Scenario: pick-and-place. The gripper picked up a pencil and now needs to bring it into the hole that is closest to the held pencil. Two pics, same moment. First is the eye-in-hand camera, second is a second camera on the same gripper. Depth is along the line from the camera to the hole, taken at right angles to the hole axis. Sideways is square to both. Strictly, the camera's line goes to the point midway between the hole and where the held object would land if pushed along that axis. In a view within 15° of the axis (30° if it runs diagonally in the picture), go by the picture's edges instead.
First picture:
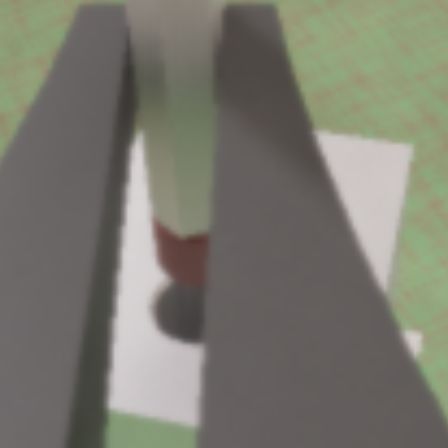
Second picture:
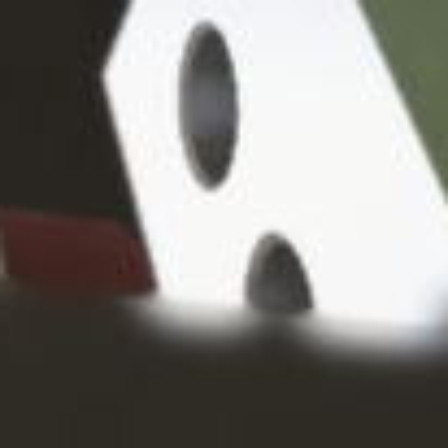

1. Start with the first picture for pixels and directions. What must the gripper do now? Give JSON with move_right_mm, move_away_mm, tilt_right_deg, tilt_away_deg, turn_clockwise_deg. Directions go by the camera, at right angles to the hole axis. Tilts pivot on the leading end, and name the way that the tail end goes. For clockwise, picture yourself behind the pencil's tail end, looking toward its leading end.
{"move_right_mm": -0.4, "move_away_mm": -0.1, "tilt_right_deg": 0, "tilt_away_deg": 0, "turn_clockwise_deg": 0}
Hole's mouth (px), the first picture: (197, 306)
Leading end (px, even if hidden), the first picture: (196, 258)
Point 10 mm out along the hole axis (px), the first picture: (192, 252)
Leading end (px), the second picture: (136, 308)
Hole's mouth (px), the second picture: (279, 332)
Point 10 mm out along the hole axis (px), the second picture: (115, 313)
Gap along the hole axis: 9 mm
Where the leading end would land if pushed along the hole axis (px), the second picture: (280, 325)
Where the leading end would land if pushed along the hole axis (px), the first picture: (200, 305)

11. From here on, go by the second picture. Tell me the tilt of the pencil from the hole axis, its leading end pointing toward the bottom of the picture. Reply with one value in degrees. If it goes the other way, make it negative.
0.0
